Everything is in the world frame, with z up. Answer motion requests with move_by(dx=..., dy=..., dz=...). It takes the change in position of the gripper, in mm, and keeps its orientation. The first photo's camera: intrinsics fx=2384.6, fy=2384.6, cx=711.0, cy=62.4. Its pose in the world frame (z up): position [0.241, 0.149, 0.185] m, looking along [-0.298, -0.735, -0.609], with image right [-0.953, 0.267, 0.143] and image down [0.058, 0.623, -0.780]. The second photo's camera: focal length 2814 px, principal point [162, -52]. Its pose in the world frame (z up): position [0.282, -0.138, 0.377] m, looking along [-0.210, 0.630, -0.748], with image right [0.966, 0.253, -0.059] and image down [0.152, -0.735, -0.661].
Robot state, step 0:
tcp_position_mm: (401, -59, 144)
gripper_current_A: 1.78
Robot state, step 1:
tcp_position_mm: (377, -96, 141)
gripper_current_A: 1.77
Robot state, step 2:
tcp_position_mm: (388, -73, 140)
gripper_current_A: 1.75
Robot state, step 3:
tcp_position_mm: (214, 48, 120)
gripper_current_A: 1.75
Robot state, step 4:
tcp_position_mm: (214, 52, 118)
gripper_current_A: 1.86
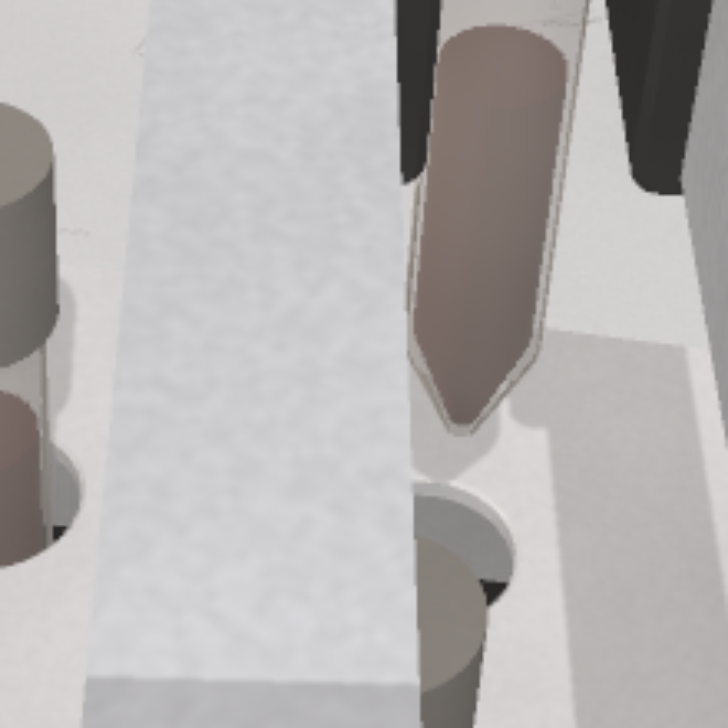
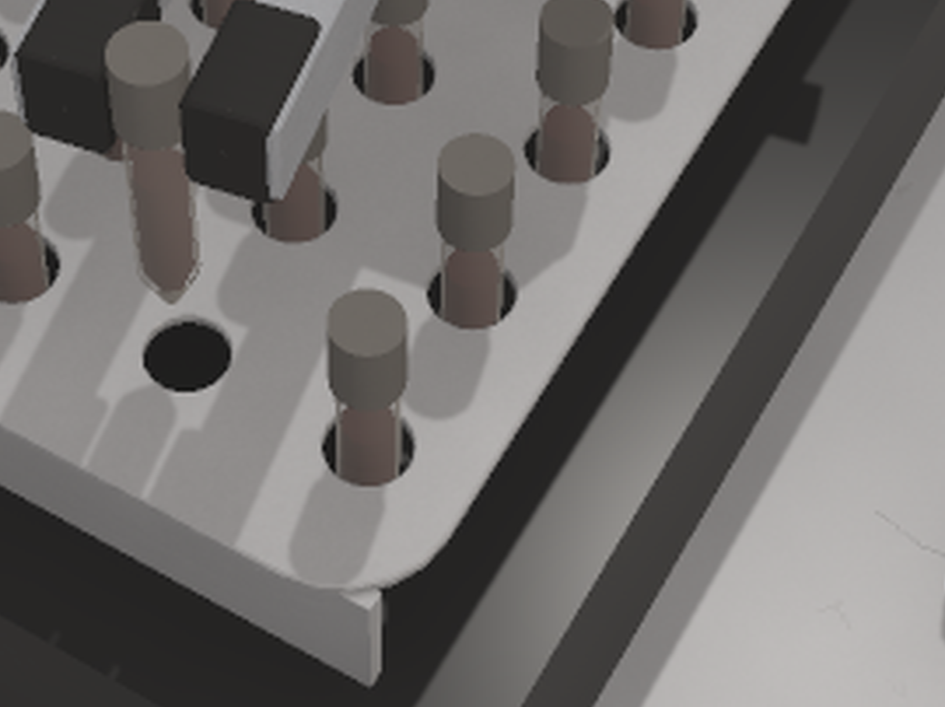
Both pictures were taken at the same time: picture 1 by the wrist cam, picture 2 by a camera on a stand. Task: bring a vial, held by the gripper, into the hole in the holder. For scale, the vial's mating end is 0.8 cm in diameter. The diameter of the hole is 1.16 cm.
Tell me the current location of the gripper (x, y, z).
(214, 52, 118)
